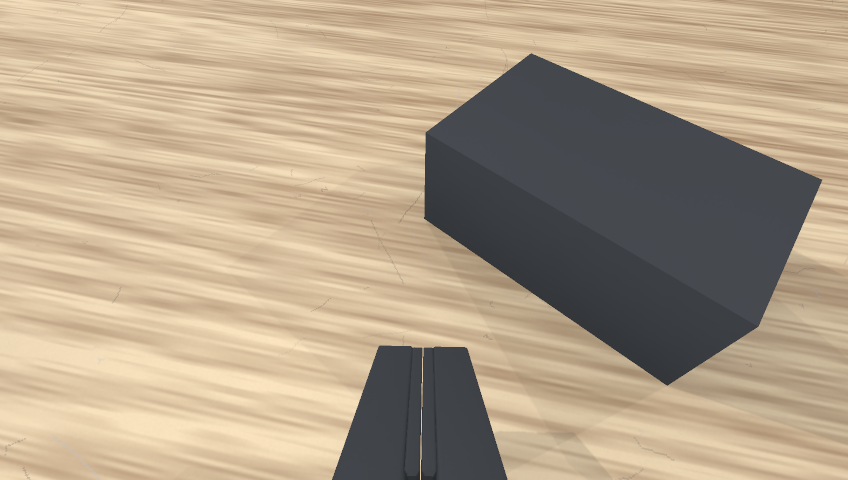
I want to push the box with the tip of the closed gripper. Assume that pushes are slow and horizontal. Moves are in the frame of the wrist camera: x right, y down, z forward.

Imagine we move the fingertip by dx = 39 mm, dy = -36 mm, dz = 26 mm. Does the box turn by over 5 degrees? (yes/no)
no

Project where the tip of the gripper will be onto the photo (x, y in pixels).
(567, 227)
